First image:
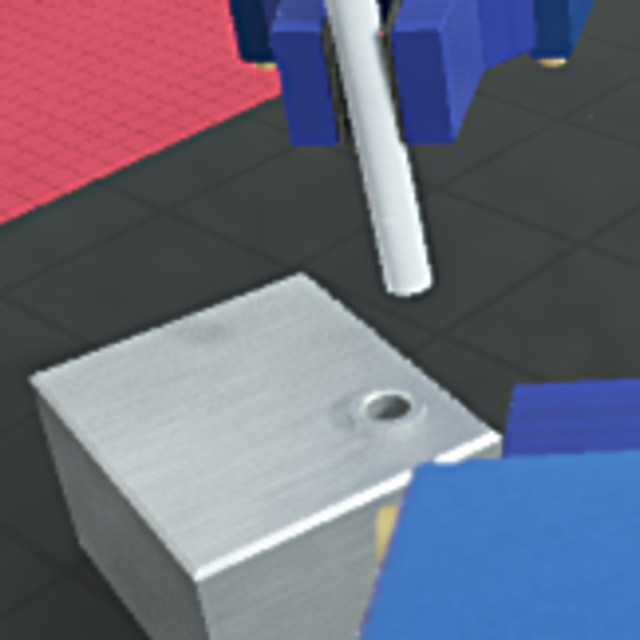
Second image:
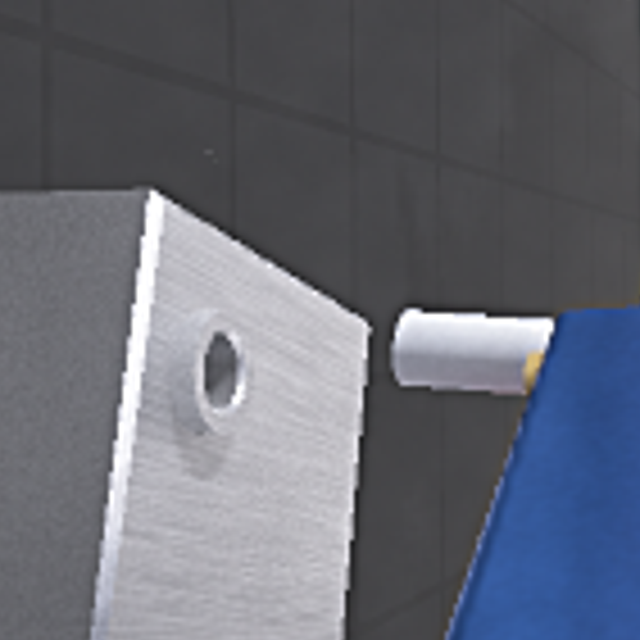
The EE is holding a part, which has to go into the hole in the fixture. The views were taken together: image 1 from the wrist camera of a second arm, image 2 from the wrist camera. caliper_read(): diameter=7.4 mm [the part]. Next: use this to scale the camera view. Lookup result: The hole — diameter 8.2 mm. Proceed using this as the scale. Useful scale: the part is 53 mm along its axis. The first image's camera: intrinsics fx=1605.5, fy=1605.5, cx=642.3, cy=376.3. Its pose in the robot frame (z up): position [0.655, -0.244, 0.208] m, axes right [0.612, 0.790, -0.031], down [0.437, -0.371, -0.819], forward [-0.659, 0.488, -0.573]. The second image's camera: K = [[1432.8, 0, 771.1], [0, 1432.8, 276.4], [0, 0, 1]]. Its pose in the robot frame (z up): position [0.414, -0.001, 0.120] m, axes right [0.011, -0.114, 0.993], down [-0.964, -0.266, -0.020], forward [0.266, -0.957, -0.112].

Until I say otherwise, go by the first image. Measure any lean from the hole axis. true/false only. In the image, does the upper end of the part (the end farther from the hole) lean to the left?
true
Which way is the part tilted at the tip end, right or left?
Right
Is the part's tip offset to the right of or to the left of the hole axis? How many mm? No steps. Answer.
right, 6.6 mm
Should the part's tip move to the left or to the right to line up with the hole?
left
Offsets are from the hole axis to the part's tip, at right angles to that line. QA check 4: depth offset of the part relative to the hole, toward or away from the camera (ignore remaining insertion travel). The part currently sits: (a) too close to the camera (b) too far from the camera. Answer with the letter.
b
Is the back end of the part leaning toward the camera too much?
No
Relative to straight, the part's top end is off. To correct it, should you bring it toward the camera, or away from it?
toward
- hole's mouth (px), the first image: x=387, y=405
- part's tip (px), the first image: x=408, y=283
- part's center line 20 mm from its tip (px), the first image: x=386, y=175
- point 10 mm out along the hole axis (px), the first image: x=380, y=358
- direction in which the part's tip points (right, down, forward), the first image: [0.10, 0.84, 0.53]
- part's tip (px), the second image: x=406, y=348
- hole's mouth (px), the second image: x=225, y=372
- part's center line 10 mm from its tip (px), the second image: x=502, y=354
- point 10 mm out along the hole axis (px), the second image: x=314, y=371
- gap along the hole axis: 22.6 mm
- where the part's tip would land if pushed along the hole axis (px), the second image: x=193, y=351
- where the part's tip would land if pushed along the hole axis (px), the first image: x=423, y=392
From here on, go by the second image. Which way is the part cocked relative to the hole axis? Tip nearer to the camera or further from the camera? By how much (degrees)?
nearer, 0.7°
